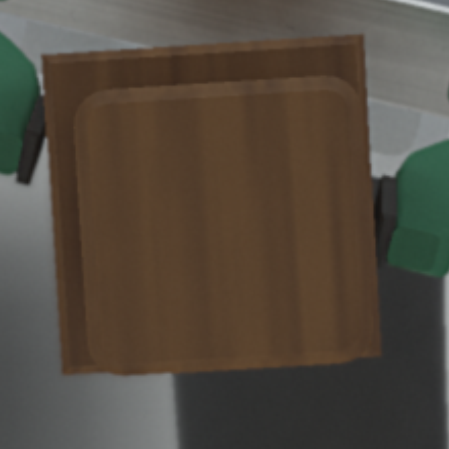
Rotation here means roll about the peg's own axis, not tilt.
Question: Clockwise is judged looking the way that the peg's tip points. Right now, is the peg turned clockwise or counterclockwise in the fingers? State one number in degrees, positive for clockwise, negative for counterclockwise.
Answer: 17
